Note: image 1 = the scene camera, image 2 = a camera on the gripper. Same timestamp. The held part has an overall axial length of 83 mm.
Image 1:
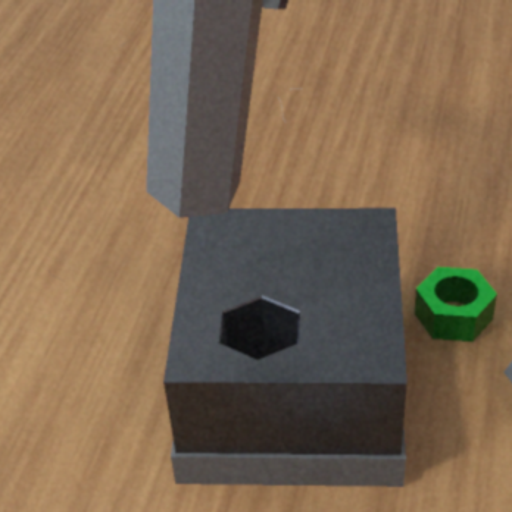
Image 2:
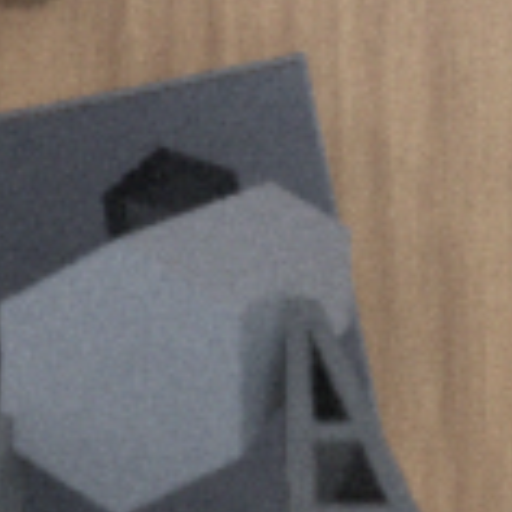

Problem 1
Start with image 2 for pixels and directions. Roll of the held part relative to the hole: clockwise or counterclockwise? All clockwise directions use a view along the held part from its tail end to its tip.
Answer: Clockwise
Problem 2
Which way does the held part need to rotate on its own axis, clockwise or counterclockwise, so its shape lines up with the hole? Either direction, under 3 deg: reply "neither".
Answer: Counterclockwise
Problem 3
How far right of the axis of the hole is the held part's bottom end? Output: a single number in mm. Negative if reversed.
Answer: 17.2
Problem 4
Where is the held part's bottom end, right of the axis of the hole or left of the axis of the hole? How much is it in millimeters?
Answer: Right, 17.2 mm
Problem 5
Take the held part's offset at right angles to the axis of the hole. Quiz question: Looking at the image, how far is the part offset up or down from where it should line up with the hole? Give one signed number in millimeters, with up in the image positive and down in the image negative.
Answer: -1.4 mm
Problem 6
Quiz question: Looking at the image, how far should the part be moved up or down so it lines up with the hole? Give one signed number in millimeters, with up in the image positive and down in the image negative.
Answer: +1.4 mm
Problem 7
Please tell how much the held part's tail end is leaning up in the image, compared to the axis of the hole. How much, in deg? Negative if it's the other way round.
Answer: 1
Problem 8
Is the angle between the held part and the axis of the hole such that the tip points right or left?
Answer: Right
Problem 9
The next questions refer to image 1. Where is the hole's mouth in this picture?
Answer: (259, 327)
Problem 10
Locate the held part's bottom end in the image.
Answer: (193, 187)
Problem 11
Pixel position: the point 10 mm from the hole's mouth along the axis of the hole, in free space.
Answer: (258, 304)
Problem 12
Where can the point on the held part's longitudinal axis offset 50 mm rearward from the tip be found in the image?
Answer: (206, 33)
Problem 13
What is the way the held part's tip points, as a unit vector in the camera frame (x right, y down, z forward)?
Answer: [-0.11, 0.64, 0.76]
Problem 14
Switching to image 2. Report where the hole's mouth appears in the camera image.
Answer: (174, 223)
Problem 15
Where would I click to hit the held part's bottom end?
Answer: (269, 274)
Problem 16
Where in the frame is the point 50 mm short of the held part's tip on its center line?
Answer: (194, 327)
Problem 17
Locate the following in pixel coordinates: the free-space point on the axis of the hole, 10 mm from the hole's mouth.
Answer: (170, 230)
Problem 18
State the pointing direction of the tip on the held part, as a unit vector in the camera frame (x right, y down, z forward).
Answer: [0.17, 0.09, 0.98]
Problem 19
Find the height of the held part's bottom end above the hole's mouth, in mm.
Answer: 51.2 mm
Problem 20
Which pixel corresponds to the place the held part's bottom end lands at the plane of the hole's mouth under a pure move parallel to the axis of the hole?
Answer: (271, 231)
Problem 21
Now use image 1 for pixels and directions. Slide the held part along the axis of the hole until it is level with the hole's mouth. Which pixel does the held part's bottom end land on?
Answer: (208, 316)
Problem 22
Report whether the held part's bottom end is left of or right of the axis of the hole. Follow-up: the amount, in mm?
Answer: Left, 15.8 mm
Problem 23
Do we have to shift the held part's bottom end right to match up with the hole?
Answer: Yes
